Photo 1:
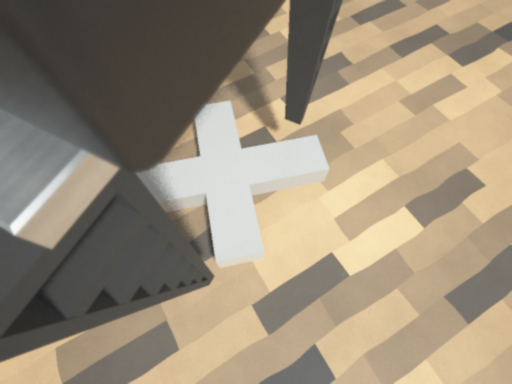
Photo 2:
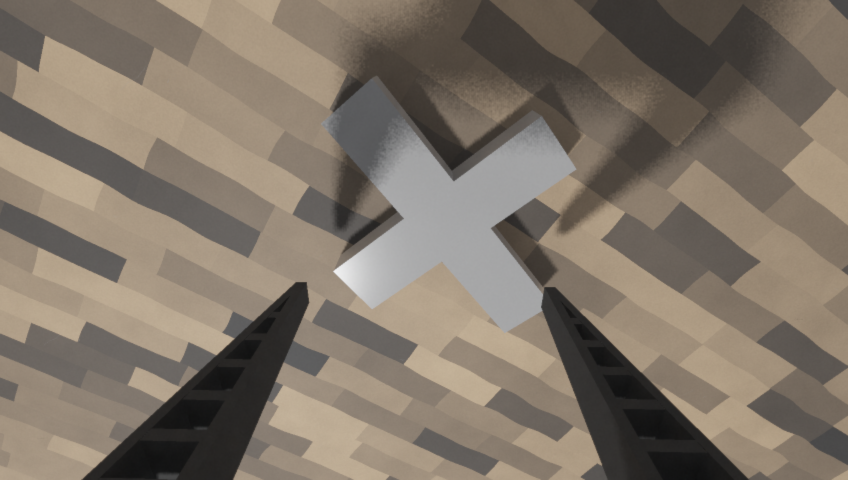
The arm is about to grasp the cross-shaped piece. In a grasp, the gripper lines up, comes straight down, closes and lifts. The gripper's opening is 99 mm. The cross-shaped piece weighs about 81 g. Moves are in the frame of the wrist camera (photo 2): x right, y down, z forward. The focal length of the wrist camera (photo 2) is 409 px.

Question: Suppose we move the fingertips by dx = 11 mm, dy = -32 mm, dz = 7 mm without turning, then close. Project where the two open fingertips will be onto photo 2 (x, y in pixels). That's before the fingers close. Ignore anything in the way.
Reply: (337, 218) and (562, 223)

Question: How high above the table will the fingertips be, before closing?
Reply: 12 mm

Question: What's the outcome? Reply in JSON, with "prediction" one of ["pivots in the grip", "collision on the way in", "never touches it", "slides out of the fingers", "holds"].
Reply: {"prediction": "holds"}

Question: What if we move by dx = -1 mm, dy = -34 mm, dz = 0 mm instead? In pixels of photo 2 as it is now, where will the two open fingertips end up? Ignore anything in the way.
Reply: (305, 211) and (540, 216)

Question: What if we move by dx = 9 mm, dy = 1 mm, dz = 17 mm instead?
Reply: (338, 290) and (551, 294)

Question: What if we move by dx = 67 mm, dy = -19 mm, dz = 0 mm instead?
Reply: (466, 248) and (701, 252)

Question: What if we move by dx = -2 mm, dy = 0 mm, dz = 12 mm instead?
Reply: (312, 289) and (531, 293)

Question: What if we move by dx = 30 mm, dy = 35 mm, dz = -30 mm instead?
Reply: (370, 405) and (654, 411)
